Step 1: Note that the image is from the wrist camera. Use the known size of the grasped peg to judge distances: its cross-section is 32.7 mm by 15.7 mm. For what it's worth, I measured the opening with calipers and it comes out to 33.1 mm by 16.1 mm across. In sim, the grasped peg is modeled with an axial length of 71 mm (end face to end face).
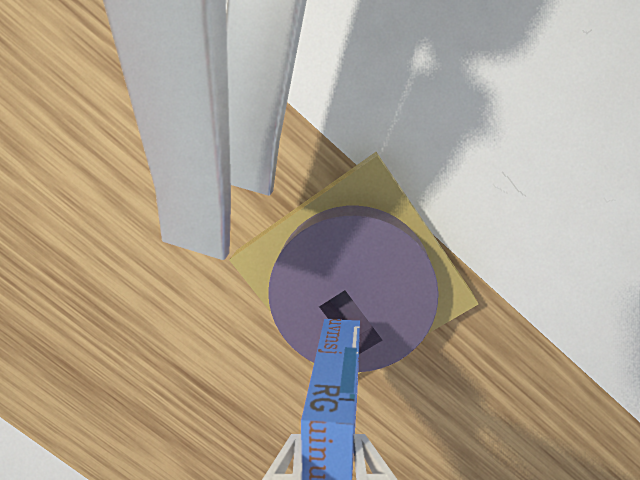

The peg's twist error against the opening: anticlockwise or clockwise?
The twist error is clockwise.
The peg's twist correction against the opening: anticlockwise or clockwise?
The twist correction is anticlockwise.
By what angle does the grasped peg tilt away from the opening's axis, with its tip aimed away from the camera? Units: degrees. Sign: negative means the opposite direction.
0
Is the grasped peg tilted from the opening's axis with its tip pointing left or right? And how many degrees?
Right, 2°
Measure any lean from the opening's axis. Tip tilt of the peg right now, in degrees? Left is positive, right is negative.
-2°
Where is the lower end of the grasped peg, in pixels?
(341, 352)
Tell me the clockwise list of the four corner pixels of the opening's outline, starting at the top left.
(318, 306), (345, 289), (382, 340), (356, 355)
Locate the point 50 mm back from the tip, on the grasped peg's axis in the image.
(332, 423)
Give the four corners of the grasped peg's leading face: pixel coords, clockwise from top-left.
(324, 318), (359, 320), (357, 385), (323, 383)
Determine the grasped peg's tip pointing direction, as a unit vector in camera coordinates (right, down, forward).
[0.10, -0.29, 0.95]
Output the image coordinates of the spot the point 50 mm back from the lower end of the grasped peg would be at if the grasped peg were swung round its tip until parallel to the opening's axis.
(335, 424)
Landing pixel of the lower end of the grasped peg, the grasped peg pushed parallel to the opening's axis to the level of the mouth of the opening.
(343, 325)
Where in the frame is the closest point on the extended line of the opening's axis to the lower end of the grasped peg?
(349, 351)
